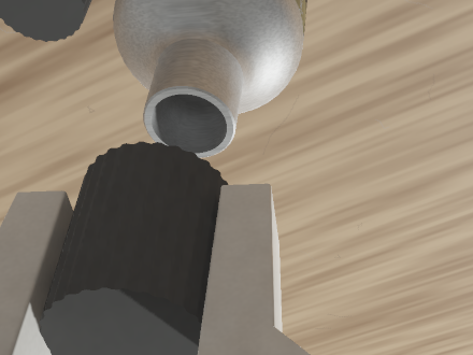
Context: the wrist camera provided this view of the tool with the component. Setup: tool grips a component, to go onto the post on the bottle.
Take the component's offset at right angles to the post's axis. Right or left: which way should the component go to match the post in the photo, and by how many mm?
Right, 2 mm

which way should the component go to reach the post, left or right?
right

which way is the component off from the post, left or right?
left

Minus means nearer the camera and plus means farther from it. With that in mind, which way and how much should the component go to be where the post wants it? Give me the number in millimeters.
+6 mm
